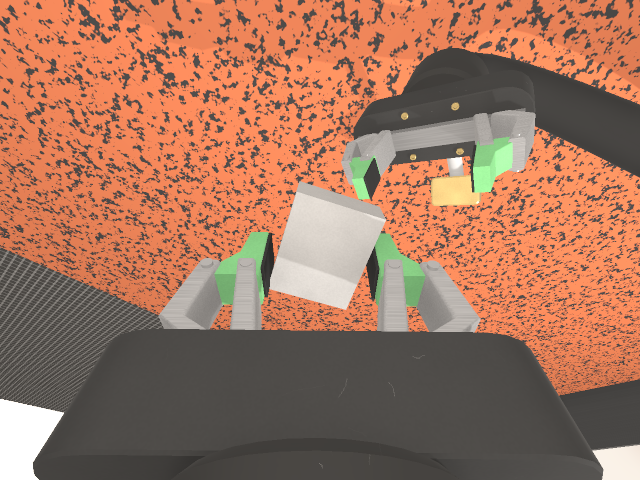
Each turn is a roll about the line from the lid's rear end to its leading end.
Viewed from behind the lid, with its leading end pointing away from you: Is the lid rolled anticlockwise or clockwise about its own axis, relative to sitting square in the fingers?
clockwise
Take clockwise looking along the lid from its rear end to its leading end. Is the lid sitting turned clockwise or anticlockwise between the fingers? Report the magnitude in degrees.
18° clockwise
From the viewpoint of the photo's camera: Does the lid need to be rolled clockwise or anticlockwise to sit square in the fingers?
anticlockwise
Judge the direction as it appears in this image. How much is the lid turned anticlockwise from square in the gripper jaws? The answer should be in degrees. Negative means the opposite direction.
-18
